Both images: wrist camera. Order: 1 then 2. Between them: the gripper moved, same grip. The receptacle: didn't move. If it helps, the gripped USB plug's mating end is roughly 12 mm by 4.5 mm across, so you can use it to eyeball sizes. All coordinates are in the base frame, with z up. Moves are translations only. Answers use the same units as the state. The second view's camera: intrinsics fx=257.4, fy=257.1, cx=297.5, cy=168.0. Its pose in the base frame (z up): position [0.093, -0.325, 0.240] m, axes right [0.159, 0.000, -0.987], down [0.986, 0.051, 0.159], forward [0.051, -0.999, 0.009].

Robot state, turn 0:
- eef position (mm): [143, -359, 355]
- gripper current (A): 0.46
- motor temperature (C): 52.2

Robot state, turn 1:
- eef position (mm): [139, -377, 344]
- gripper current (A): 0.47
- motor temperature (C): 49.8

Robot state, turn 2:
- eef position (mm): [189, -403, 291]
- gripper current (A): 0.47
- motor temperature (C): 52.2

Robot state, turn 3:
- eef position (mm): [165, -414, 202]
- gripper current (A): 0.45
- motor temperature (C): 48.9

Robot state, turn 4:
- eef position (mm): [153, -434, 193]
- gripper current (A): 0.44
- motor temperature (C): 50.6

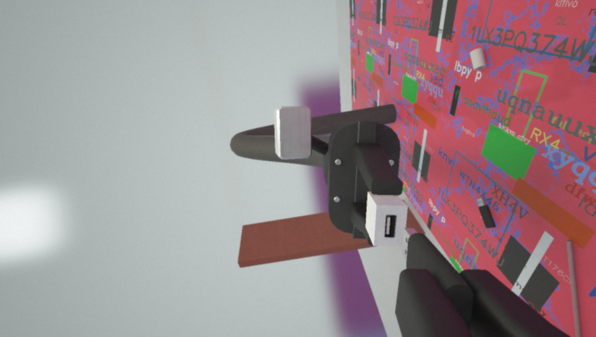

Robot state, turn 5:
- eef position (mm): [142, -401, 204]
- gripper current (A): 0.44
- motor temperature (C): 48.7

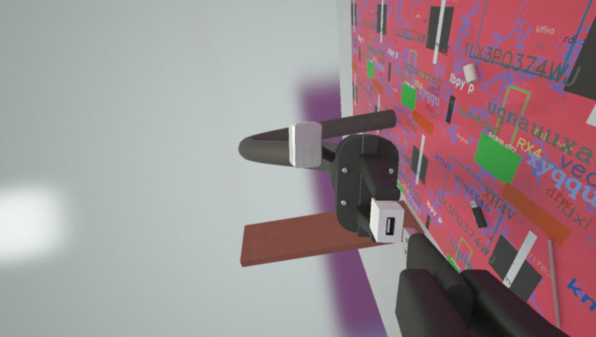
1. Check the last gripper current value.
0.44 A
